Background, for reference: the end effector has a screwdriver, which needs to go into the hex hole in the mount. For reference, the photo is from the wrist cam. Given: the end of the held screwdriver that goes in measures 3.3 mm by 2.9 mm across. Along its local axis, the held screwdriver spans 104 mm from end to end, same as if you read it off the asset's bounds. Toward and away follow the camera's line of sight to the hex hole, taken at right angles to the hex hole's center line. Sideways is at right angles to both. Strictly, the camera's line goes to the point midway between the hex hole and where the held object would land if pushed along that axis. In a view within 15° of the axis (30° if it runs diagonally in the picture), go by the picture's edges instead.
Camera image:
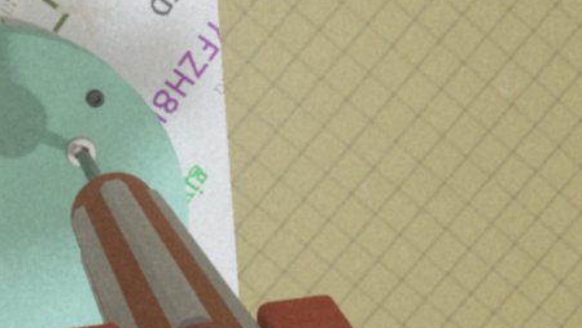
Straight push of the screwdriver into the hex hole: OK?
Yes. It's lined up and straight, so slide it straight in.
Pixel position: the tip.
x=83, y=156
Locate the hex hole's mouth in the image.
x=81, y=153
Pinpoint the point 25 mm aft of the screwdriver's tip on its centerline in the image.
x=101, y=190
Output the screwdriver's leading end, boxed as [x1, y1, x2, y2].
[77, 149, 90, 163]
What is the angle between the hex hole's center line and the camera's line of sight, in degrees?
18
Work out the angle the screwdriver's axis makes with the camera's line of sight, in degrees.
18
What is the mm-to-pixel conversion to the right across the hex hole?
4.3
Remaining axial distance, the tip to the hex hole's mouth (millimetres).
3 mm
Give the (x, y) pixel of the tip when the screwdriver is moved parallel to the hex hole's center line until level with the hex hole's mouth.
x=81, y=153
